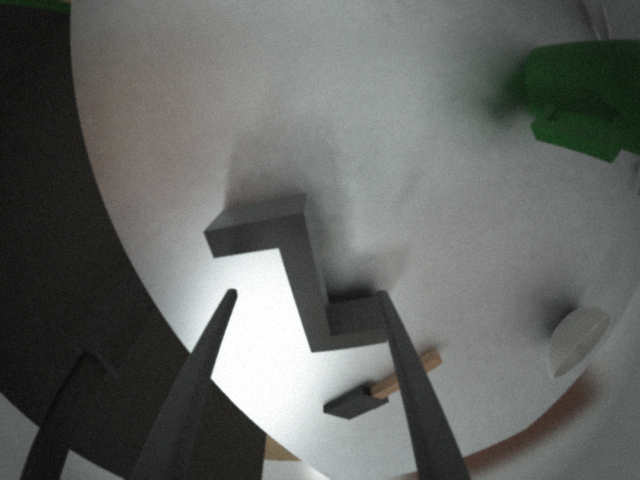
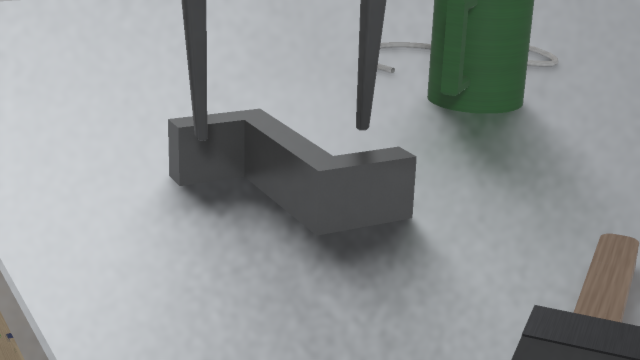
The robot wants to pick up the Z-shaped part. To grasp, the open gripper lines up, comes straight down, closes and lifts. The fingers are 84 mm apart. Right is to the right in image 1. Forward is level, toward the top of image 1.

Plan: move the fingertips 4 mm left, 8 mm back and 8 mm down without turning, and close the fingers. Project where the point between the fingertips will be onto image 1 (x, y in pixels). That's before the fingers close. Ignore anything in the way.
[300, 296]

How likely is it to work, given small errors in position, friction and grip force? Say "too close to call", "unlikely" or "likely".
likely
